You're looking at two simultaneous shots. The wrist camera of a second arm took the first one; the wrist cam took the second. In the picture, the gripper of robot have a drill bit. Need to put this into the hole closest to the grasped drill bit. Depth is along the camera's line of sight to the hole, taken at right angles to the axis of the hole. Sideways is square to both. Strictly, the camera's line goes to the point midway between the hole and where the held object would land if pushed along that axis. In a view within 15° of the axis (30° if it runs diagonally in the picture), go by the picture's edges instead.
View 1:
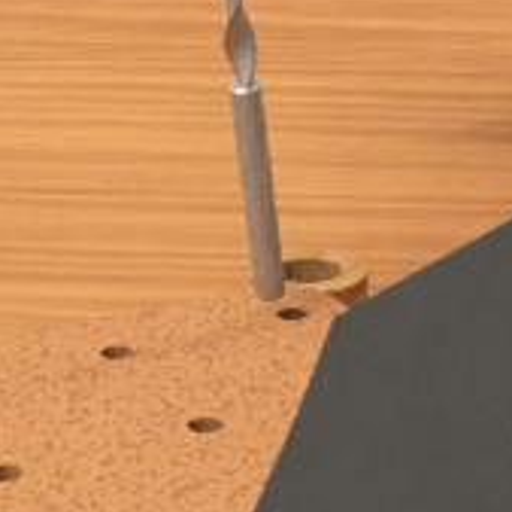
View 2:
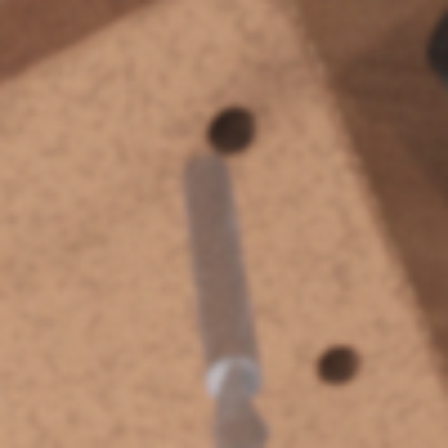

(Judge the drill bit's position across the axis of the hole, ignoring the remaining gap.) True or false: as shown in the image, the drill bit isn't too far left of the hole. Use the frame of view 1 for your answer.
False
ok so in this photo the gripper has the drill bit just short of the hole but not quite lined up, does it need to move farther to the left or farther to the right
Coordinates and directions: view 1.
farther to the right
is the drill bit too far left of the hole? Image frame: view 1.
yes
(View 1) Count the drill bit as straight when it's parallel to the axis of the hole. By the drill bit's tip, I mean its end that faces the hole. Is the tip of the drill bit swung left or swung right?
It's swung right.
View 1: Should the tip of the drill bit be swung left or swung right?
It should be swung left.
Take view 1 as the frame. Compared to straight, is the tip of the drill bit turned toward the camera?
No
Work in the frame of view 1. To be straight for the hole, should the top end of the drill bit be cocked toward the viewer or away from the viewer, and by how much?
Away from the viewer, 4.9°
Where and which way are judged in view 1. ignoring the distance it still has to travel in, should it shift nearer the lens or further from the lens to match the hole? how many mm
further from the lens, 2 mm
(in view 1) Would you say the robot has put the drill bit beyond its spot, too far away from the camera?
No
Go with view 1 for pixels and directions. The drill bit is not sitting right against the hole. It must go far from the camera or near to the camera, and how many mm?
Far from the camera, by 2 mm.
